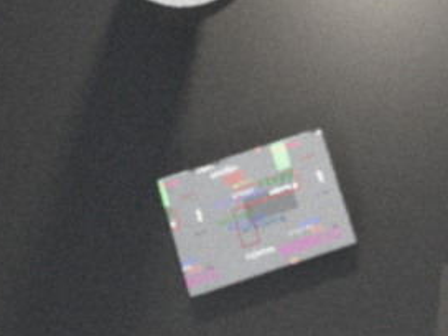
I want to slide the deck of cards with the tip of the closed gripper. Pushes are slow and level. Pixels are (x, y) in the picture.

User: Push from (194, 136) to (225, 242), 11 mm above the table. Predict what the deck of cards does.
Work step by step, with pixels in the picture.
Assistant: In the picture, it goes mostly down.
The center of mass is at (260, 211).
The push's line passes left of the center of mass.
Pushing down, left of the center of mass, turns it counterclockwise.
Answer: It slides, and turns counterclockwise by about 45° (seen from above).
